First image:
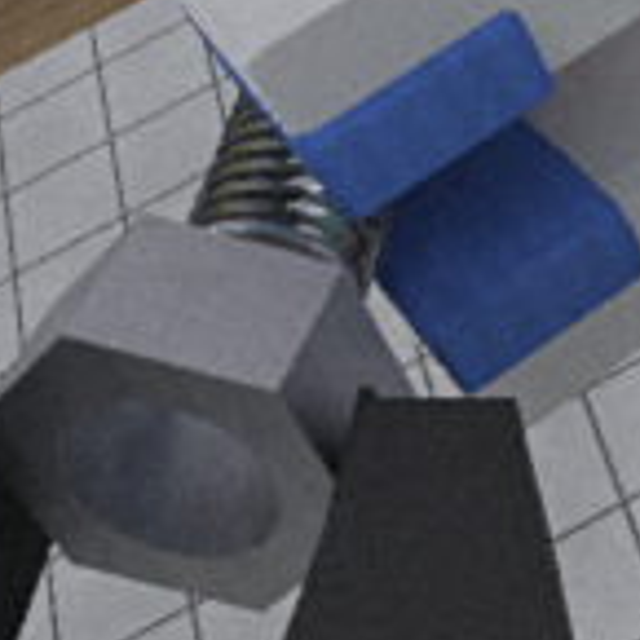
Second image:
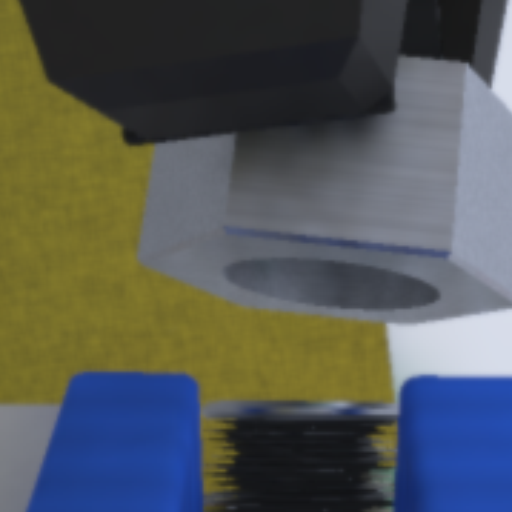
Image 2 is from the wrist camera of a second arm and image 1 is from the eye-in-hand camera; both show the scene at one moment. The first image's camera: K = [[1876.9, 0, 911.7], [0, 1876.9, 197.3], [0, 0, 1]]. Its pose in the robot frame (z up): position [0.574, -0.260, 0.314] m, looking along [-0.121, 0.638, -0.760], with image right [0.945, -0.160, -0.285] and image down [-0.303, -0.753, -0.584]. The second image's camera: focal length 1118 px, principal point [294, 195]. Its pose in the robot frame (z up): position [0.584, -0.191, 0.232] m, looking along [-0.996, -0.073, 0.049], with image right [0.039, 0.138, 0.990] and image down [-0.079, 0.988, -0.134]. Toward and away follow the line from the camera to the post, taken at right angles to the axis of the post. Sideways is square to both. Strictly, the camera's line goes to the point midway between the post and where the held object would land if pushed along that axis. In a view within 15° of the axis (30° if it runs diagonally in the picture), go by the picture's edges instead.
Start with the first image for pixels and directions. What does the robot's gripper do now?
Swing the gripped object's rear end 8 degrees right, pivoting on its leading end. Shift the gripped object 2 mm to the far side. Then slide it straight on.
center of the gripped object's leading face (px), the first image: [241, 353]
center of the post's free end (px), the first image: [265, 293]
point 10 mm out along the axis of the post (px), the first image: [222, 418]
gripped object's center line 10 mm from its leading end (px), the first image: [169, 480]
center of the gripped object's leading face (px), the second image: [330, 286]
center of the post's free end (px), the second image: [303, 402]
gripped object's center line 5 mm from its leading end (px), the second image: [339, 201]
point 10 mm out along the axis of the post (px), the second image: [304, 227]
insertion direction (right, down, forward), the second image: [-0.01, 0.98, -0.20]
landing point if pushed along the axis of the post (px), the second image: [329, 402]
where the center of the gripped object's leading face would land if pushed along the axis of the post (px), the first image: [268, 274]
